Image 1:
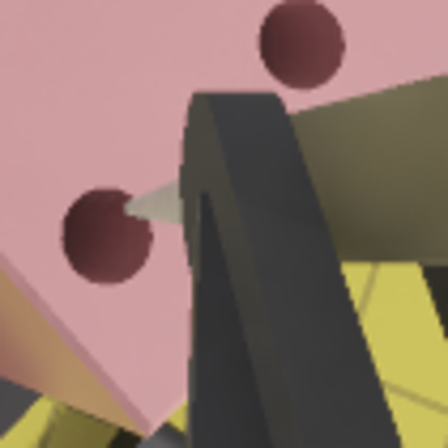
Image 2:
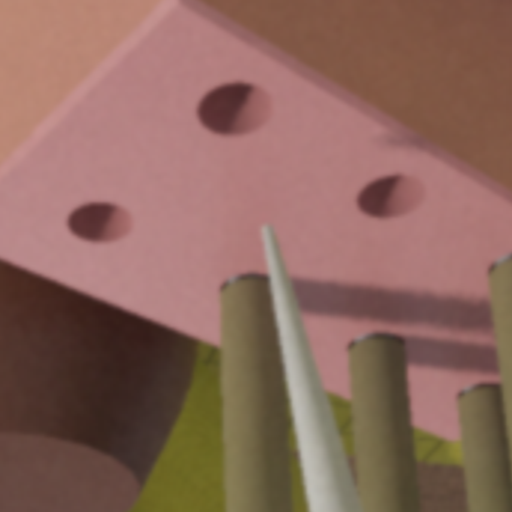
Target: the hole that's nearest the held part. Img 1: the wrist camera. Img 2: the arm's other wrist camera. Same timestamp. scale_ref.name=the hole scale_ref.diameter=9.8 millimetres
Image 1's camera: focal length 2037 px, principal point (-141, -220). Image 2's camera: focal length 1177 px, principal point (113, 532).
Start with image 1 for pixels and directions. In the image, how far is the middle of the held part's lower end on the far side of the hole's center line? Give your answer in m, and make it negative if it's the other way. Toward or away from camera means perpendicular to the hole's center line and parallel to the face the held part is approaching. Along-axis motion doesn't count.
-0.0036
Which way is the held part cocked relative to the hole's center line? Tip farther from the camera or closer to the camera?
farther
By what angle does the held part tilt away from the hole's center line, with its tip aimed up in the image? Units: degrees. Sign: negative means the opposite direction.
-2.5
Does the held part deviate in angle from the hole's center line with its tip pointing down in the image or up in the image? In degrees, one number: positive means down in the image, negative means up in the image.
2.5
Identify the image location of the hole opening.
(107, 236)
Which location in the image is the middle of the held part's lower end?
(132, 208)
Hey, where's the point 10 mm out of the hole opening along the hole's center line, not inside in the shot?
(142, 241)
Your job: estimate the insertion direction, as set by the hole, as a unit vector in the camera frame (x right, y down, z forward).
[-0.22, 0.16, 0.96]
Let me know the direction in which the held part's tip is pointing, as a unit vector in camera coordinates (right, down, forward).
[-0.07, 0.23, 0.97]
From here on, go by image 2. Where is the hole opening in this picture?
(235, 110)
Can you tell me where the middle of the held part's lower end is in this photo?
(267, 227)
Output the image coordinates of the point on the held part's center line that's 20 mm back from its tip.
(302, 370)
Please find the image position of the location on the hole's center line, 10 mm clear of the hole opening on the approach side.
(237, 174)
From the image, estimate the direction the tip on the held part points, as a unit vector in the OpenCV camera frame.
[-0.16, -0.93, 0.33]
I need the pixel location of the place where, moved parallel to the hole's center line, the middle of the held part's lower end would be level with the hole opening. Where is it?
(262, 125)
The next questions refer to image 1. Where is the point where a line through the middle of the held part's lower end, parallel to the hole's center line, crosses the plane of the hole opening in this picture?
(76, 201)
